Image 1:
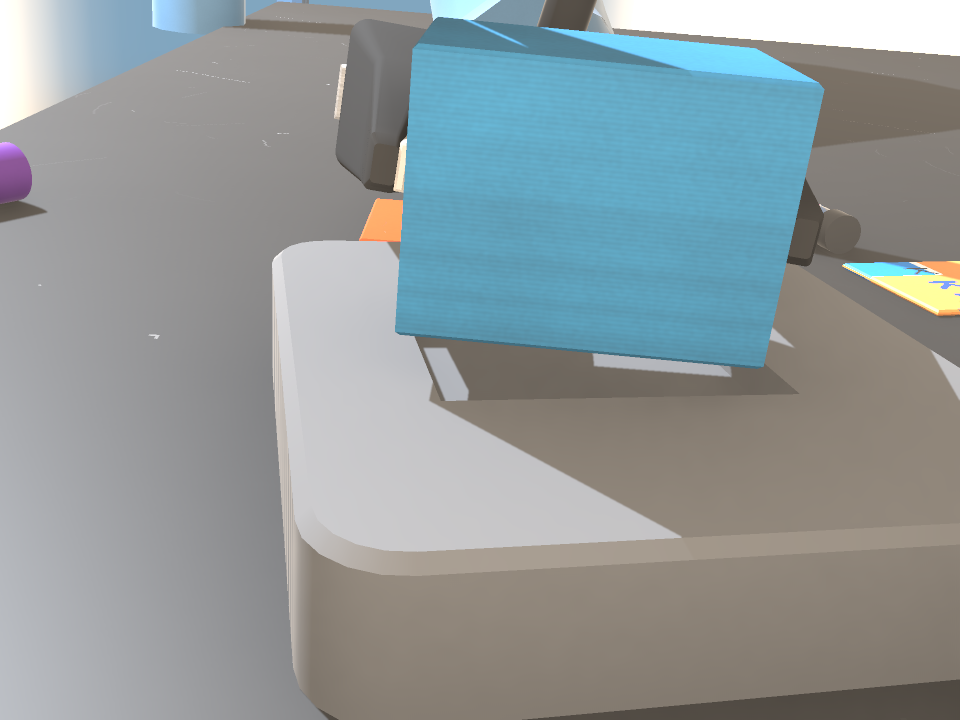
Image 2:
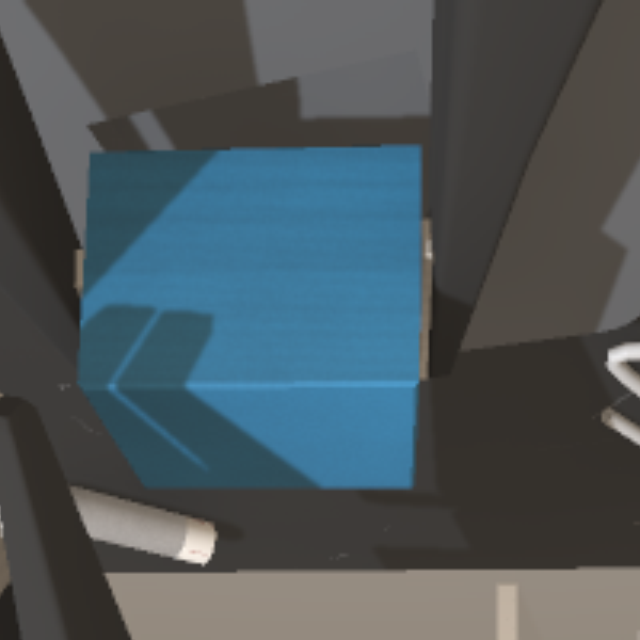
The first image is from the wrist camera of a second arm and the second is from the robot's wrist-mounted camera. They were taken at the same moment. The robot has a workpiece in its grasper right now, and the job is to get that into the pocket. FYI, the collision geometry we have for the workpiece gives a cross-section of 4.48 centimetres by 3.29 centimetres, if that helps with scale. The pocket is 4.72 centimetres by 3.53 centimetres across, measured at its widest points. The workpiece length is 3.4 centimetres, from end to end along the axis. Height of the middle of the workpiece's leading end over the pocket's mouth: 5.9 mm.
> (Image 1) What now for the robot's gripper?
Turn the workpiece 13.6° counterclockwise, as seen from its tail end. Move the workpiece 2.5 mm right and 1.9 mm away from the camera. Then push it straight in.
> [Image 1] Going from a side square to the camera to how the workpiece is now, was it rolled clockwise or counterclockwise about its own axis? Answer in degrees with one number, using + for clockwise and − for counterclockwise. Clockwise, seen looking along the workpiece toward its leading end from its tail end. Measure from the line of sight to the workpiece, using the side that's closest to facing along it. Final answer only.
-5.7
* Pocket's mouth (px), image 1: [585, 343]
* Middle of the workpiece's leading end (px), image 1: [571, 306]
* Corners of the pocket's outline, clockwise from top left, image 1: [399, 300], [692, 301], [800, 394], [440, 401]
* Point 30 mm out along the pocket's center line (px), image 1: [612, 127]
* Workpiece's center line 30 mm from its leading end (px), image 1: [602, 80]
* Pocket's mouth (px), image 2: [288, 185]
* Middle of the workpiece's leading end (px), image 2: [270, 229]
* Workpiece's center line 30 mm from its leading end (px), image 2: [265, 416]
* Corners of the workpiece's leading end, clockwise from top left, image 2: [95, 151], [417, 145], [413, 291], [154, 295]
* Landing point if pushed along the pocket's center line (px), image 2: [272, 193]
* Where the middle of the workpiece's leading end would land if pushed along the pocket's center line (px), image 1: [566, 346]
